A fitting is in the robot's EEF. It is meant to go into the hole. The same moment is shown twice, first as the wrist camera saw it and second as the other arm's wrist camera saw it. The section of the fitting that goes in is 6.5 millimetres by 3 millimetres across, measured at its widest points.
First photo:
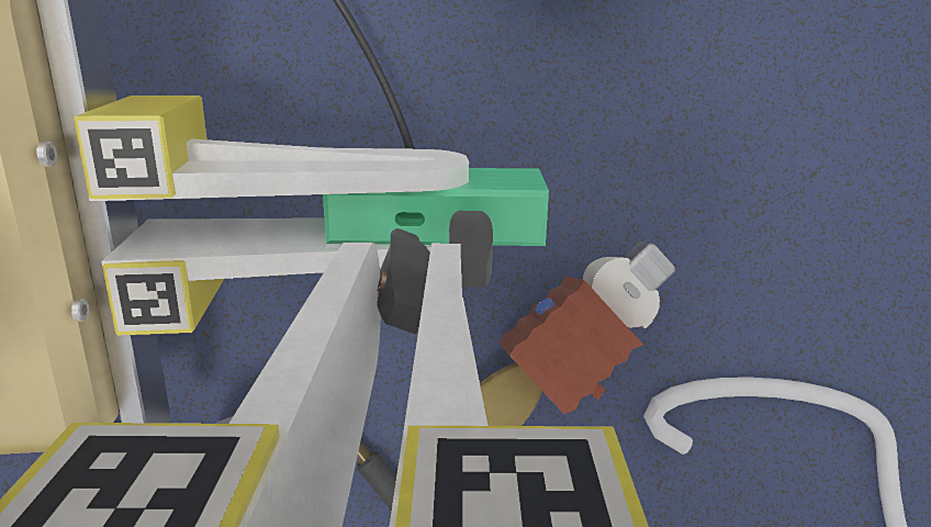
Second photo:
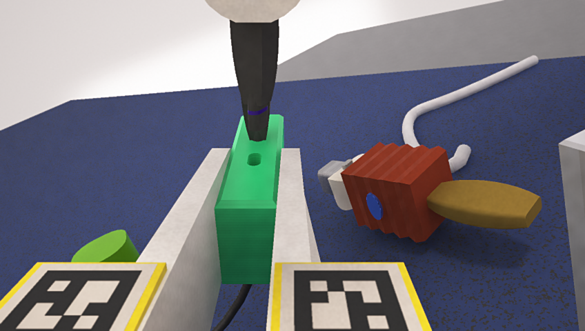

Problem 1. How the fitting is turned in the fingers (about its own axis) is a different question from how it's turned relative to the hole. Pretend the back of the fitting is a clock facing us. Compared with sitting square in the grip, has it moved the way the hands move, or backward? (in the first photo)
It has moved the way the hands move, 22.5°.

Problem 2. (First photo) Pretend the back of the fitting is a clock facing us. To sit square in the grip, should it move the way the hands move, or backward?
It should move backward, 22.5°.

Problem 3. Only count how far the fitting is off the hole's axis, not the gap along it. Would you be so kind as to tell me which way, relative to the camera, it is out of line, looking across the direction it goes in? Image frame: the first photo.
Away from the camera

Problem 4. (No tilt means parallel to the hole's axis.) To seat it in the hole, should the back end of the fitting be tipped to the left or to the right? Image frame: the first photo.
left

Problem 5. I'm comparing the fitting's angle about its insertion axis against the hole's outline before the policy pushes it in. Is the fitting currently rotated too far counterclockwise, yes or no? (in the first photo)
No.
